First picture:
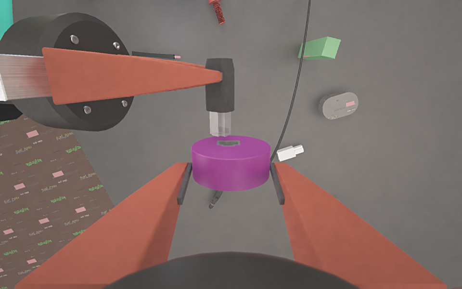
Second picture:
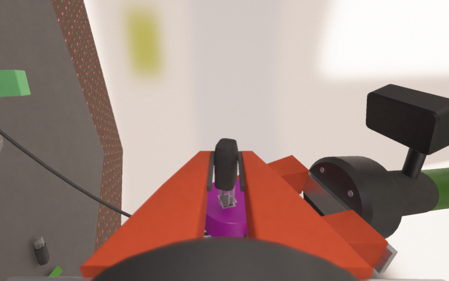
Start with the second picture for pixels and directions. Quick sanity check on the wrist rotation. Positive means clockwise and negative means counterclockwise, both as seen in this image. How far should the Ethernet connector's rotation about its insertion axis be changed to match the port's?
-35.3°

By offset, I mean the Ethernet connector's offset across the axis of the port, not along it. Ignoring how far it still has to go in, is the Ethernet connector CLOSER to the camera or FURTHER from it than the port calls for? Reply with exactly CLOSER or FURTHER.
CLOSER

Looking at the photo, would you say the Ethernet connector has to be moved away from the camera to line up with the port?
Yes

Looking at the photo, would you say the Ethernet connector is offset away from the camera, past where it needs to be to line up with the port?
No
